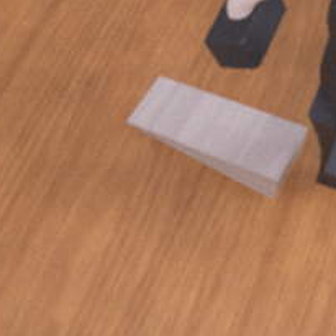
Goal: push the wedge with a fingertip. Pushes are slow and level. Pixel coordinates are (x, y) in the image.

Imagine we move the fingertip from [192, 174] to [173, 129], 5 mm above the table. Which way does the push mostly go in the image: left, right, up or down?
up

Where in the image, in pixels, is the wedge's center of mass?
[233, 139]

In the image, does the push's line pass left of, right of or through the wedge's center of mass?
Left of it

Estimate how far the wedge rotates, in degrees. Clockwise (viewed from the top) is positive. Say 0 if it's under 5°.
19
